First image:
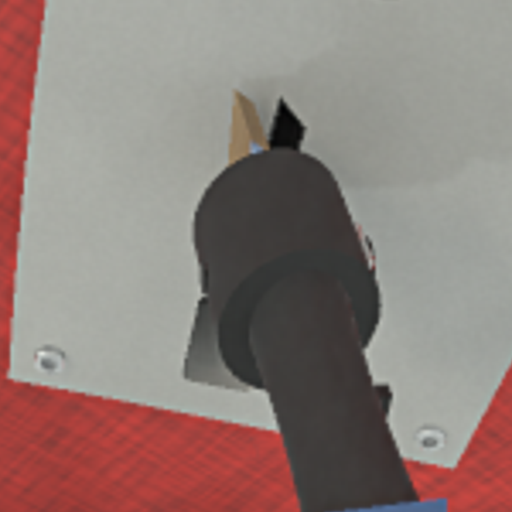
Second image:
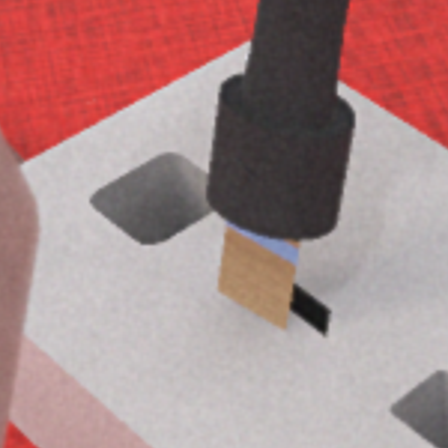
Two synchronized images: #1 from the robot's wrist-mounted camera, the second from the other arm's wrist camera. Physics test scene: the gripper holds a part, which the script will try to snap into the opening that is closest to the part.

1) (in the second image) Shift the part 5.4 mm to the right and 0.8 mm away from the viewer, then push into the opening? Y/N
No. Tilt the part's tail end 14° to the left and 10° toward the viewer, pivoting on its tip. Twist it 8° clockwise, as seen from its tail end. Then make that move, and guide it straight in.
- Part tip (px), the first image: [239, 132]
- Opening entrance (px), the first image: [279, 157]
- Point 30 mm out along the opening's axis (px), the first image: [251, 340]
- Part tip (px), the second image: [256, 308]
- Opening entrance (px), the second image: [298, 300]
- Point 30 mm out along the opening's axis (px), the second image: [276, 123]
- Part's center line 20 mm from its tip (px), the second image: [276, 175]
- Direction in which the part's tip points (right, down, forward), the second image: [-0.22, 0.87, 0.45]
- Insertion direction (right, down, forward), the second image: [-0.03, 0.76, 0.65]
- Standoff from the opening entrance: 0.6 mm
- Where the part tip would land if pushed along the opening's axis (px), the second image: [256, 311]
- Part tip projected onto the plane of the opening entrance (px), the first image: [240, 129]

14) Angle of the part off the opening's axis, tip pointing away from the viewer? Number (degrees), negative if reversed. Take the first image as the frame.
-1
